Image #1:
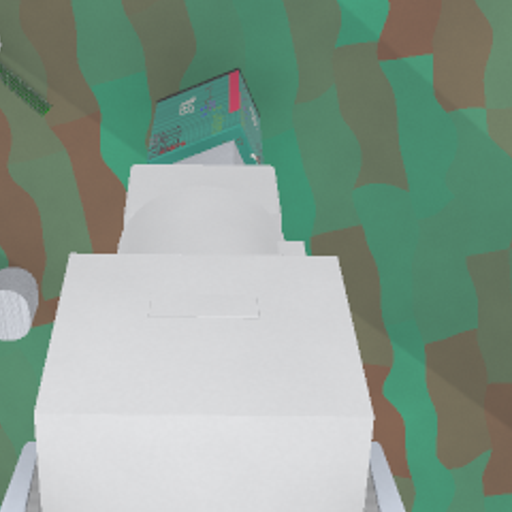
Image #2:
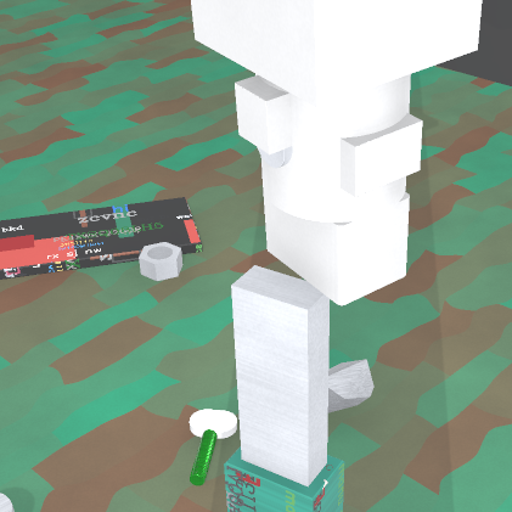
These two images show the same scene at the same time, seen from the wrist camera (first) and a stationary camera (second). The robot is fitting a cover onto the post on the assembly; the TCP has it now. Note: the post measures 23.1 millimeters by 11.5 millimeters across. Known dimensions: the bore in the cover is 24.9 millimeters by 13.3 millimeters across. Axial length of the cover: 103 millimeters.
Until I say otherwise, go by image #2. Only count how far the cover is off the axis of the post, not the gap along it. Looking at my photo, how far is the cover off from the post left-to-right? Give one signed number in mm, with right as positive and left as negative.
+14.3 mm
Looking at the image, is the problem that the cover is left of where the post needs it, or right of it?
It's right of it.
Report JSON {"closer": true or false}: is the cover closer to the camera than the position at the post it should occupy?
{"closer": false}
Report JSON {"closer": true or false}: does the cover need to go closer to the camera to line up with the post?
{"closer": true}
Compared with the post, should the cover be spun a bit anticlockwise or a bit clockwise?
anticlockwise
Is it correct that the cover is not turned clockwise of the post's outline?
No
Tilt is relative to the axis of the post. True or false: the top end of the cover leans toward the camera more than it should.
True
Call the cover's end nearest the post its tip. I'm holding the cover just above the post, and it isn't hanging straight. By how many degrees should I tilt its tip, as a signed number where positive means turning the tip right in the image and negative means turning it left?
-2°
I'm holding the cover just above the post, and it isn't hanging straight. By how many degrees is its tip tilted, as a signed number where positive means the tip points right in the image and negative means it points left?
2°
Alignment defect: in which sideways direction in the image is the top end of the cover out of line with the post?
Left
